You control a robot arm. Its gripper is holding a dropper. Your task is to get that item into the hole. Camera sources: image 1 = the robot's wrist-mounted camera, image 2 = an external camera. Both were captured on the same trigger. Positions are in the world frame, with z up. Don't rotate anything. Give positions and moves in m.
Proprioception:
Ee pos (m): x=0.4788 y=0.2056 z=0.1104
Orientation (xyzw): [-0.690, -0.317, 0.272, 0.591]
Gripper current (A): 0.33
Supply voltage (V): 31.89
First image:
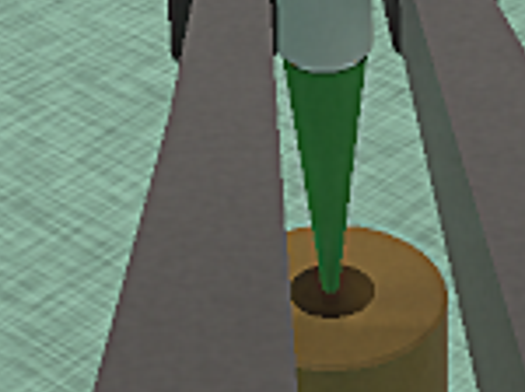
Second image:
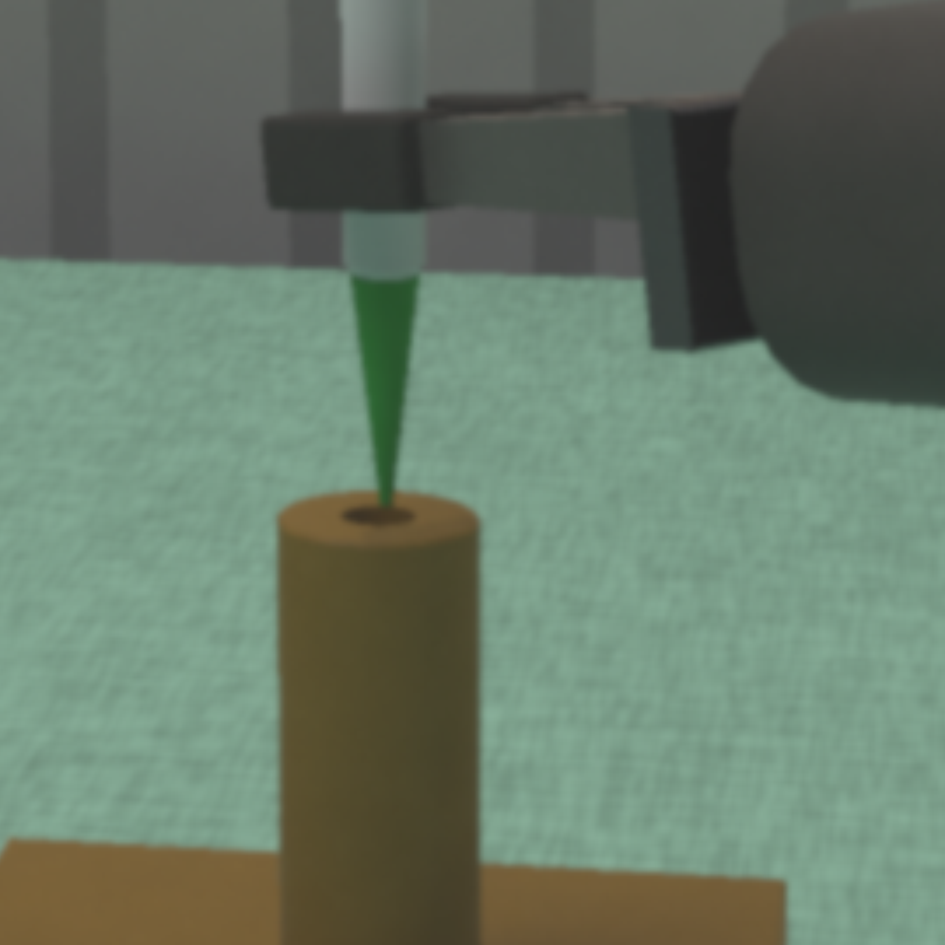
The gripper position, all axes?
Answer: x=0.4788 y=0.2056 z=0.1104
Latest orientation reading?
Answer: [-0.690, -0.317, 0.272, 0.591]
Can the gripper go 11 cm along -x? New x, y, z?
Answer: x=0.3688 y=0.2056 z=0.1104
